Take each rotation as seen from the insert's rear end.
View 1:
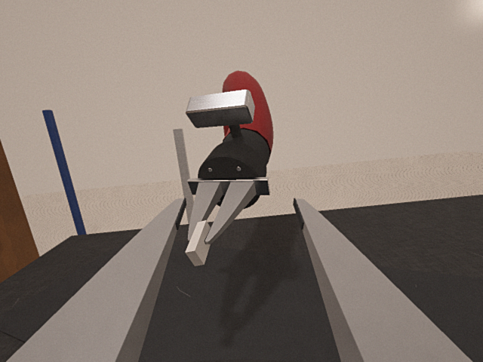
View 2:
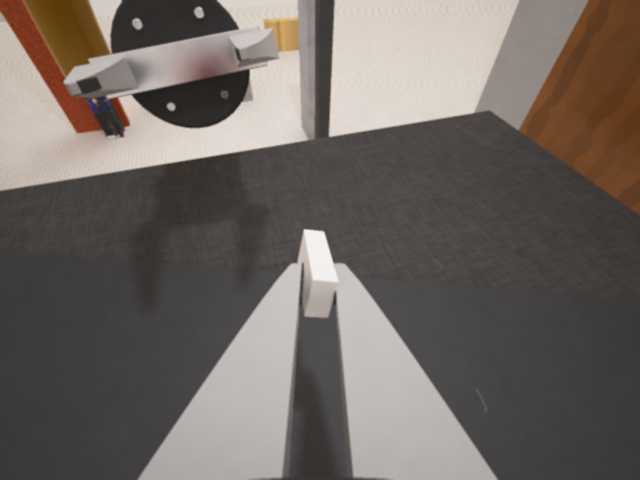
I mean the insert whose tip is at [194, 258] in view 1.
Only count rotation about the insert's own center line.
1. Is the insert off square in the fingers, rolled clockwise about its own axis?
yes
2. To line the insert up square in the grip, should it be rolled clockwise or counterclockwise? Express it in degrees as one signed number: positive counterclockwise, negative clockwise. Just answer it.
+11
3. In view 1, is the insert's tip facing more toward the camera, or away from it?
toward
